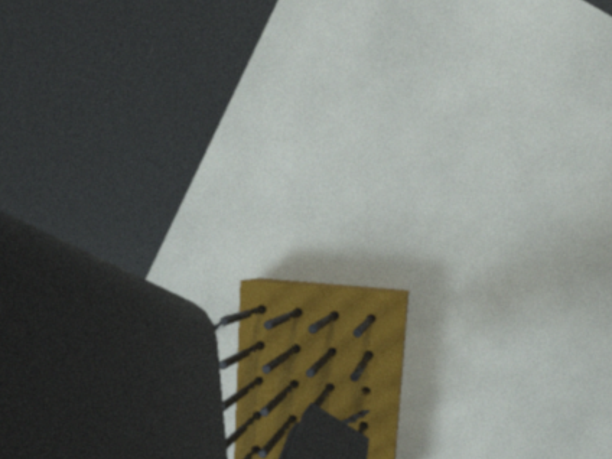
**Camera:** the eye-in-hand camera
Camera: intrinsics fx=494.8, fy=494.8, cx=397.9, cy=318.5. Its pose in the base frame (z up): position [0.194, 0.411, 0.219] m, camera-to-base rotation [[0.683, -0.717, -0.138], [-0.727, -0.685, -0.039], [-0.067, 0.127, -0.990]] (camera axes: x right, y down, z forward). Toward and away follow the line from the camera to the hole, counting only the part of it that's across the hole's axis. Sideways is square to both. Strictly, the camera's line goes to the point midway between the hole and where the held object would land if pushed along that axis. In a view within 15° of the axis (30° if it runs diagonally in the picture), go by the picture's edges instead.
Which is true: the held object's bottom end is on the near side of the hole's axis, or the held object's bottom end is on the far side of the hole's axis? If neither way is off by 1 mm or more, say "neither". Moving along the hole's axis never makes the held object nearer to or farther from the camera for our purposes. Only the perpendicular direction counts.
Far side
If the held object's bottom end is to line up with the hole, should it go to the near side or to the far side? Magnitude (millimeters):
Near side, 4 mm
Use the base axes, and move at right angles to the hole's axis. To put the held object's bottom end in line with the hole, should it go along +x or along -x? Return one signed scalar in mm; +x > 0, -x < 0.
+3
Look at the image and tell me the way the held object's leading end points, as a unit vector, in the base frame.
[0.13, -0.26, -0.96]
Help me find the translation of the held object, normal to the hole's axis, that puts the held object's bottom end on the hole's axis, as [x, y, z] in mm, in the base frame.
[2.6, 4.9, 0.0]
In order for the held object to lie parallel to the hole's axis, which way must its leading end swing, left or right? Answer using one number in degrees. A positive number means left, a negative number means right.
+17.0
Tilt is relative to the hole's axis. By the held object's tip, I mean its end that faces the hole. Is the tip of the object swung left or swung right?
It's swung right.
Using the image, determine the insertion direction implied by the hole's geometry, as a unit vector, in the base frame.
[0.00, 0.00, -1.00]
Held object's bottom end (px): [366, 412]
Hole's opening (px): [366, 391]
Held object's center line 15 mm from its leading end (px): [349, 420]
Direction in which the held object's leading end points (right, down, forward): [0.35, -0.04, 0.94]
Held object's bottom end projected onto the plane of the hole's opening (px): [370, 403]
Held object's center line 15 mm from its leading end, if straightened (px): [361, 425]
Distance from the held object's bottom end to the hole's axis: 5 mm
